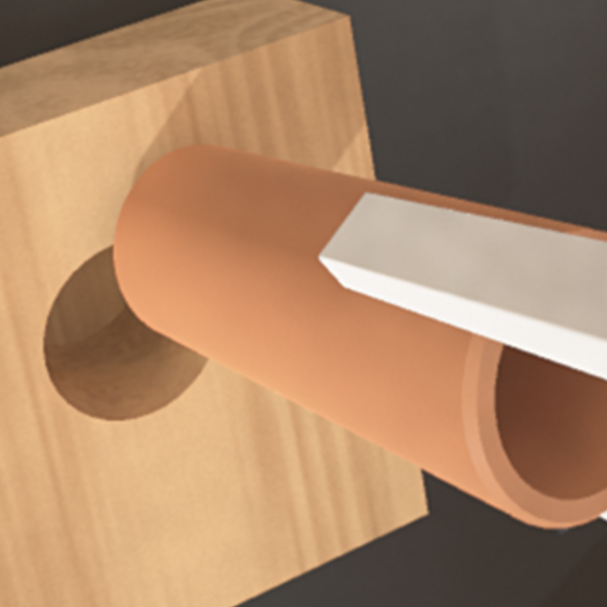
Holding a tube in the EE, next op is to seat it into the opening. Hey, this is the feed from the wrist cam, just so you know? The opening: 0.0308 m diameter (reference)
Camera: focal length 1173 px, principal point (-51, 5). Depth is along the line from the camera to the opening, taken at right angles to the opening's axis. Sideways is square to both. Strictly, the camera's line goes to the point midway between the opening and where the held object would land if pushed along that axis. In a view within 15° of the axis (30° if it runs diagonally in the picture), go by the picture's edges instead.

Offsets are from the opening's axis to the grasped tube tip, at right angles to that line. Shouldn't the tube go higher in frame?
No
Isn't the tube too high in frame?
Yes
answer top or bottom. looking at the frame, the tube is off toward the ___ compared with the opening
top
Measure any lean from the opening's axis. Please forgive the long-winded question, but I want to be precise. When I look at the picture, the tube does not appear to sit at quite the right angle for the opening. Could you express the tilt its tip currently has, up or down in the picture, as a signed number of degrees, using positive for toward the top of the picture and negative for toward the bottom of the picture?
-10°
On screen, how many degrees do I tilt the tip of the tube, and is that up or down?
10°, up
